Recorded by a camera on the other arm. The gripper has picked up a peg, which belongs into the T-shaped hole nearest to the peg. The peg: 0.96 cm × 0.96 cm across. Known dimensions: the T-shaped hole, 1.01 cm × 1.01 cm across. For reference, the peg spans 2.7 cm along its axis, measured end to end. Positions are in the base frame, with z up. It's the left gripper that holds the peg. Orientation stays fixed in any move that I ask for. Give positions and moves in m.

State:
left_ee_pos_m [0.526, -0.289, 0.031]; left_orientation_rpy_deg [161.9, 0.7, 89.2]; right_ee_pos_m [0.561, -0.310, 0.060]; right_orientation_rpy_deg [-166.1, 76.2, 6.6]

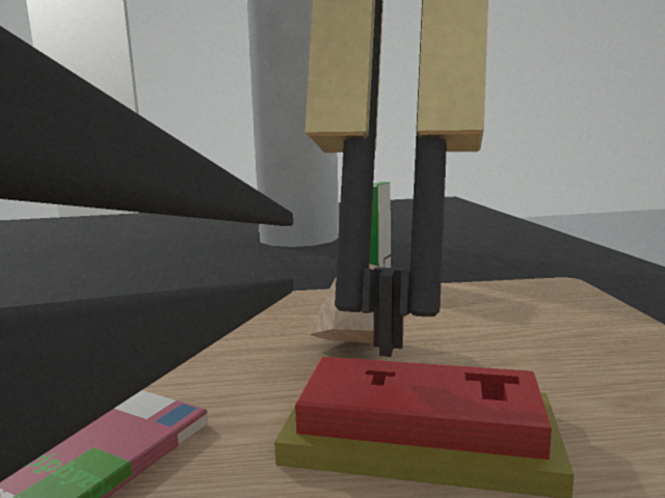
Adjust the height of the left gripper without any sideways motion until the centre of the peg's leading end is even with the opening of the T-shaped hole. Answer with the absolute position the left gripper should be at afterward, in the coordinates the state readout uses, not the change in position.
[0.526, -0.289, 0.022]
